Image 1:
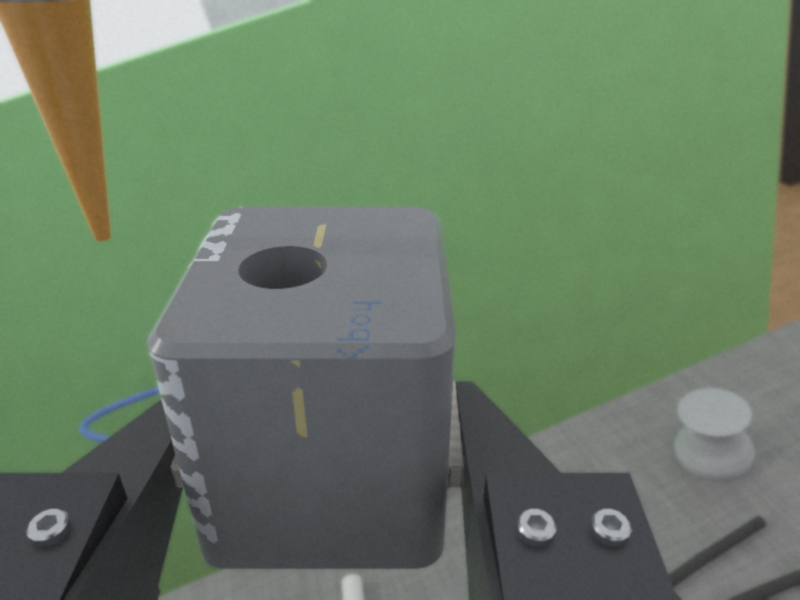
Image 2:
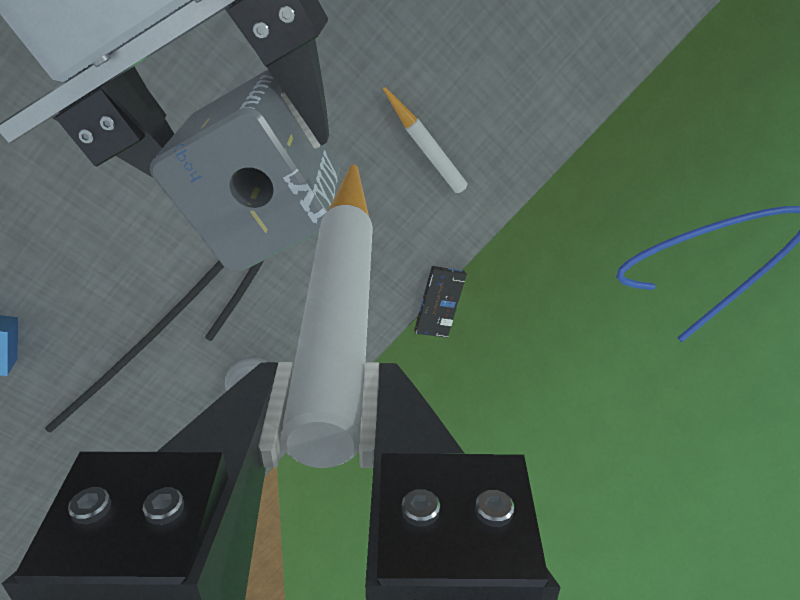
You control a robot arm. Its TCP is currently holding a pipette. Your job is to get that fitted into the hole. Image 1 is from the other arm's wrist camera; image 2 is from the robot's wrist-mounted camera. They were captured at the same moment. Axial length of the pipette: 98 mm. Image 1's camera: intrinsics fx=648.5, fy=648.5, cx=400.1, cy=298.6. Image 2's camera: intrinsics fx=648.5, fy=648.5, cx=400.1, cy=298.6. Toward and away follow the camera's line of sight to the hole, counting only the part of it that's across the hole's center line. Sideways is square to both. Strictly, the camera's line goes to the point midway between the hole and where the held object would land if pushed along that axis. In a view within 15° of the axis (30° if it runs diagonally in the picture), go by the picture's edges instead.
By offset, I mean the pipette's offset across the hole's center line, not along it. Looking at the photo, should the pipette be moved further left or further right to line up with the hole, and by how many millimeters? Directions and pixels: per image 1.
Further right, 23 mm
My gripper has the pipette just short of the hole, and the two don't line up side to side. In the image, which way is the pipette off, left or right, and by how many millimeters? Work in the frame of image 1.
Left, 23 mm
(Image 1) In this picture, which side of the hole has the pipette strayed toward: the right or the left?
It has strayed toward the left.
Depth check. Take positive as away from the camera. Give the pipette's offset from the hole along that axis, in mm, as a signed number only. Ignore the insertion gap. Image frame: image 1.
+17
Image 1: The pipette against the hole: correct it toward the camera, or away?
toward the camera
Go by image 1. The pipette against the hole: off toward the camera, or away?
away
